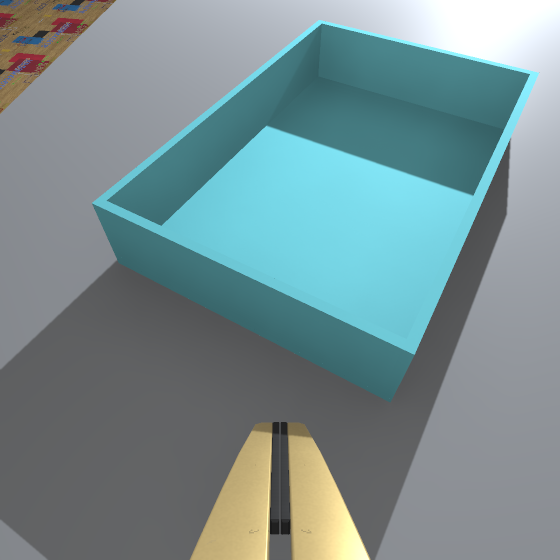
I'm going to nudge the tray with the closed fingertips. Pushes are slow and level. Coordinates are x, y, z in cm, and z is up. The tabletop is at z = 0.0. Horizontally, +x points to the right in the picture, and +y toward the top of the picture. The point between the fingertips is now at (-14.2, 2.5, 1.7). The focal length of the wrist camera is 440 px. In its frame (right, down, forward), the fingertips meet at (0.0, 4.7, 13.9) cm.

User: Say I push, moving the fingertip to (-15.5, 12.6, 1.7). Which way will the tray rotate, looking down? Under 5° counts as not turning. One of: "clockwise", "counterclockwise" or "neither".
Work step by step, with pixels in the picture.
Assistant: The push goes from (279, 427) to (253, 207).
In the picture, it goes mostly up.
The center of mass is at (343, 172). Projected to the push's height, it's at (344, 163).
The push's line passes left of the center of mass.
Pushing up, left of the center of mass, turns it clockwise.
Answer: clockwise

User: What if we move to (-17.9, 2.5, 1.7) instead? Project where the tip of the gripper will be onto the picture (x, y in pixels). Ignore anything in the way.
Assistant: (163, 427)
